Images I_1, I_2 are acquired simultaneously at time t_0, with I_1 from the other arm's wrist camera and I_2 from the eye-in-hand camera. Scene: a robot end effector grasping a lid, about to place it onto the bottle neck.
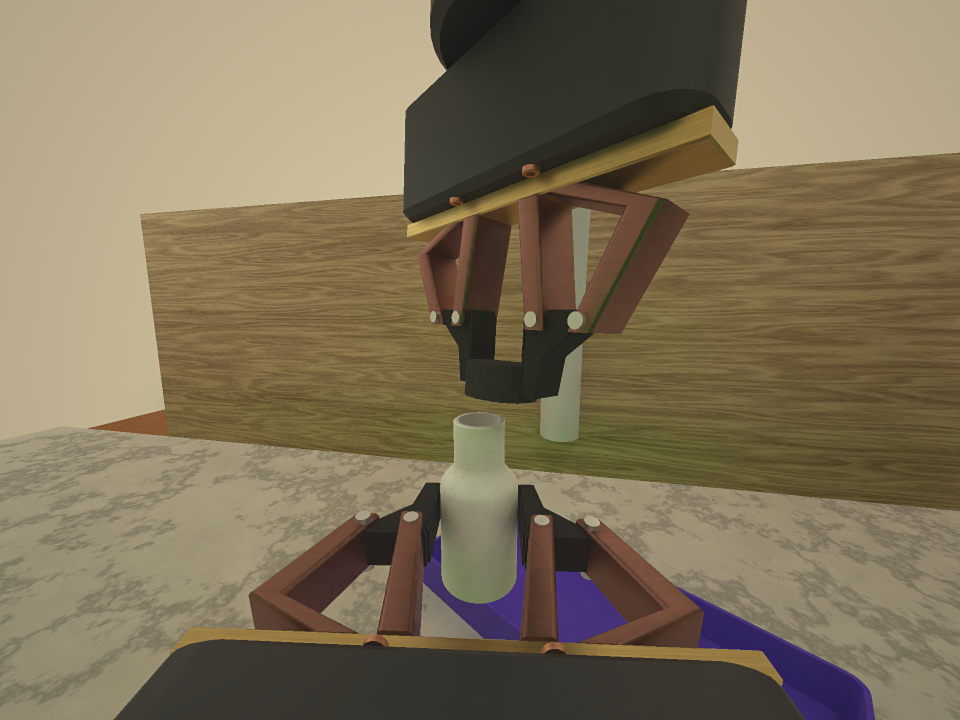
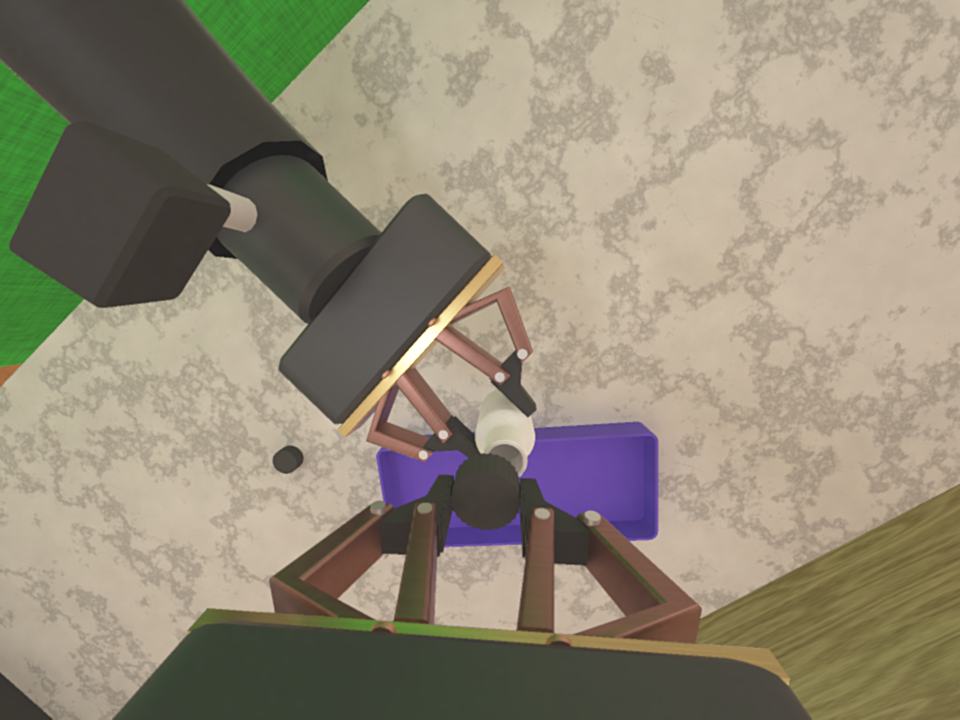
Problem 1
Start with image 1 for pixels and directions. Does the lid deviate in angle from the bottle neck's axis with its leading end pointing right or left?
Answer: left
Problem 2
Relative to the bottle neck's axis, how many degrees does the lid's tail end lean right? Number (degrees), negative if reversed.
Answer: 5
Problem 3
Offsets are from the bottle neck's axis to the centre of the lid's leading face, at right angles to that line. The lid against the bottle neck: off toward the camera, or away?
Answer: toward the camera
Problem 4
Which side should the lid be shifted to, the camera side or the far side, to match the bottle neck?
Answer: The far side, 2.5 mm.
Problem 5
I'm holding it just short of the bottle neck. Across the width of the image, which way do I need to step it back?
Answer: To the left.
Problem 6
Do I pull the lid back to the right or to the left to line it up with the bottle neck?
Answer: left
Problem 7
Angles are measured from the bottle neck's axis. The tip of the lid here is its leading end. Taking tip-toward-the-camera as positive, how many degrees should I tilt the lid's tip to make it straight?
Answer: -5 degrees
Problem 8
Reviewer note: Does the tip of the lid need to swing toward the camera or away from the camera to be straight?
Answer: The tip needs to swing 5° away from the camera.
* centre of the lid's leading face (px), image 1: [500, 396]
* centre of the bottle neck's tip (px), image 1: [479, 419]
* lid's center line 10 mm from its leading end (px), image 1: [503, 367]
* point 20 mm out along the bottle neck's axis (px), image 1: [479, 364]
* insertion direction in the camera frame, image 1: [0.00, 0.99, 0.14]
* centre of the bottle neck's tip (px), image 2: [504, 461]
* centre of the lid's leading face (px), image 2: [487, 481]
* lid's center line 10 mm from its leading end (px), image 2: [485, 498]
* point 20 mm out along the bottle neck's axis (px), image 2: [504, 487]
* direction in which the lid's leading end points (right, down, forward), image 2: [0.07, -0.30, 0.95]
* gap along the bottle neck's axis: 9.3 mm
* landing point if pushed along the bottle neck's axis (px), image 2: [488, 469]
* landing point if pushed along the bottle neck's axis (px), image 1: [500, 421]
